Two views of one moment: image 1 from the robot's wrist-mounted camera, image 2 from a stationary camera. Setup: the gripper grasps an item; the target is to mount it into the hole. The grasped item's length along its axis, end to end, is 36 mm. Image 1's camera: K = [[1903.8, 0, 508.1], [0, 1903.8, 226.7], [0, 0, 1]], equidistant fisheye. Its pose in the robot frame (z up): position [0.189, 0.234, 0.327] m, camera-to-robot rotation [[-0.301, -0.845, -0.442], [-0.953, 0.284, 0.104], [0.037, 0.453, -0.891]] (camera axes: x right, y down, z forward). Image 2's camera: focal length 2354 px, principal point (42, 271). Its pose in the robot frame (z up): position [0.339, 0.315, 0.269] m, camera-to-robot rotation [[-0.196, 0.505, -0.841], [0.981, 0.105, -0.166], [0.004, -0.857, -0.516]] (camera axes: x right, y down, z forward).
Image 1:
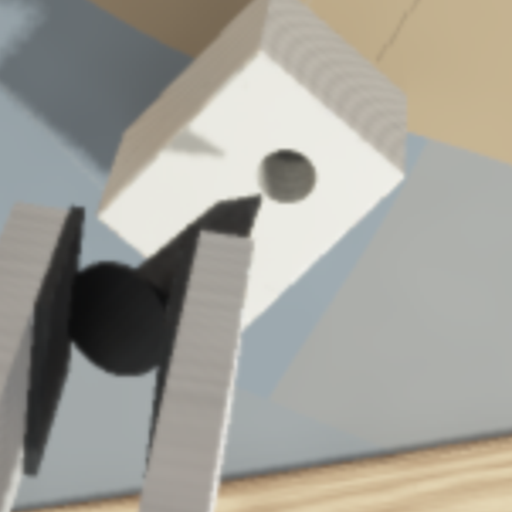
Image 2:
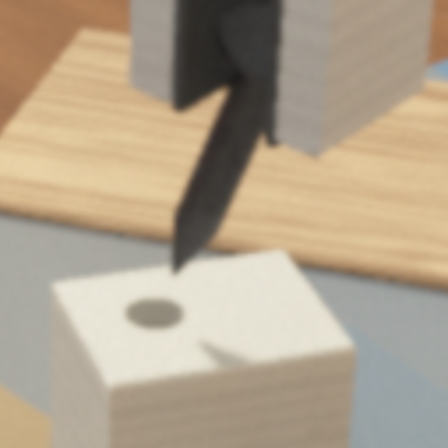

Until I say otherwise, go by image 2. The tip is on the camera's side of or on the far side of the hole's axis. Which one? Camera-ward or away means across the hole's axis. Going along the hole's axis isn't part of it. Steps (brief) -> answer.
Image 2: tip at (174, 273), hole at (155, 313)
Image 1: tip at (260, 196), hole at (286, 176)
Let g be the gap along the axis, d the offset away from image 2's camera, and s the offset to the right in image 2
s ≈ 2.1 mm
In image 2 it looks 4.8 mm out along the axis: 0.85 g + 0.53 d = 4.8
In image 1 it looks -2.7 mm across the axis (right is positive): 0.59 d - 0.81 s = -2.7
Solving: g = 6.7 mm, d = -1.7 mm
So: Camera's side
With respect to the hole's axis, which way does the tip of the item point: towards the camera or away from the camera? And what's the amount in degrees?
13° away
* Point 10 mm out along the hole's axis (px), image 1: (280, 213)
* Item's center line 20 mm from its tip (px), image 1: (184, 261)
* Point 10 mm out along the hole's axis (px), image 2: (157, 241)
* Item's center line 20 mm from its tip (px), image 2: (227, 151)
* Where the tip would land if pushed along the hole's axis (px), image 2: (172, 321)
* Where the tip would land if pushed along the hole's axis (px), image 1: (264, 172)
